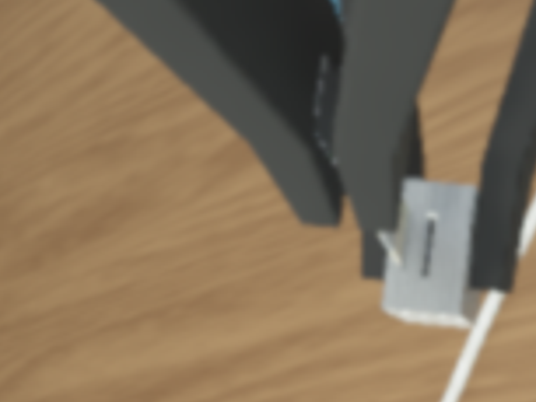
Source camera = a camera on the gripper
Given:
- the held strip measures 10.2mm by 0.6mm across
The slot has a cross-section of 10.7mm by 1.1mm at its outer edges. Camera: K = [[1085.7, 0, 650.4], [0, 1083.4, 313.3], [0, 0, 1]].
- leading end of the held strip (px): (407, 242)
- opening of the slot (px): (428, 247)
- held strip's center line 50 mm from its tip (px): (331, 112)
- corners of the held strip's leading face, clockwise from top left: (409, 214), (412, 214), (405, 270), (401, 270)
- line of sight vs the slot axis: 14°
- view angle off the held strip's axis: 22°

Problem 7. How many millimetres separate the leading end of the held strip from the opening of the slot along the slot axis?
Can't tell exactly from nearly end-on: roughly 0 to 15 mm. A look from the side would help.
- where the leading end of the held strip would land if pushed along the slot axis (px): (410, 244)
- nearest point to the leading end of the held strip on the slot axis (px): (425, 244)

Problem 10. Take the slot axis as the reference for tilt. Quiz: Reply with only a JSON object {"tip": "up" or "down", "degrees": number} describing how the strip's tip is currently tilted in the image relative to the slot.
{"tip": "down", "degrees": 10}

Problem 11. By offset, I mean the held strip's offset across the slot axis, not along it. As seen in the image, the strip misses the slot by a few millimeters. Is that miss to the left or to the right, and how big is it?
To the left, 3.2 mm

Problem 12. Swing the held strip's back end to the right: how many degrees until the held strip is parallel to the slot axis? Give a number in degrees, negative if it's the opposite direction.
0

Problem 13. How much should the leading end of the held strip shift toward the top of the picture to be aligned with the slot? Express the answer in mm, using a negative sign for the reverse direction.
-0.4

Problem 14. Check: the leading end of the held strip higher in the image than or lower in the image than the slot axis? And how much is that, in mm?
higher, 0.4 mm
